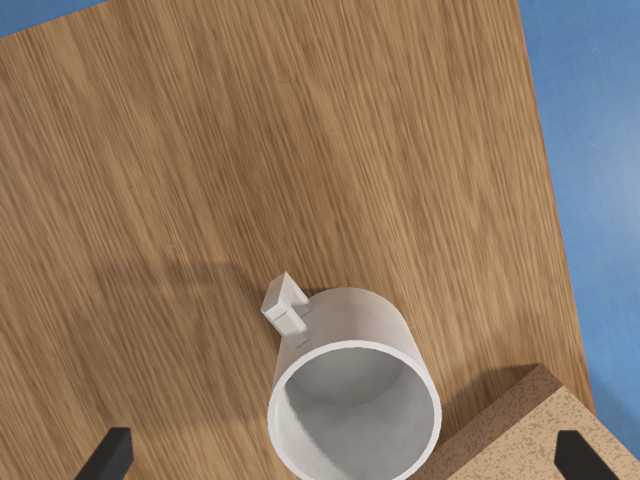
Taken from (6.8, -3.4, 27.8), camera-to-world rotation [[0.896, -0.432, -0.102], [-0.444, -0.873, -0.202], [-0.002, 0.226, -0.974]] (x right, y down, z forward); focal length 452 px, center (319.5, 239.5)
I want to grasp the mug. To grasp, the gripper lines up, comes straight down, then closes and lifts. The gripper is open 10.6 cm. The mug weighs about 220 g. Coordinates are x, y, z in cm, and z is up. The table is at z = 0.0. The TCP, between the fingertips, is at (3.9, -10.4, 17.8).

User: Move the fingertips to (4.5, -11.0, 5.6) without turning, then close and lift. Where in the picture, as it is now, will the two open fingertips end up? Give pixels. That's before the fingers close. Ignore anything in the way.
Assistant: (243, 289) and (447, 290)

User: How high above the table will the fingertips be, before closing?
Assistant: 5.6 cm

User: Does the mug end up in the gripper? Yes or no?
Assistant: No
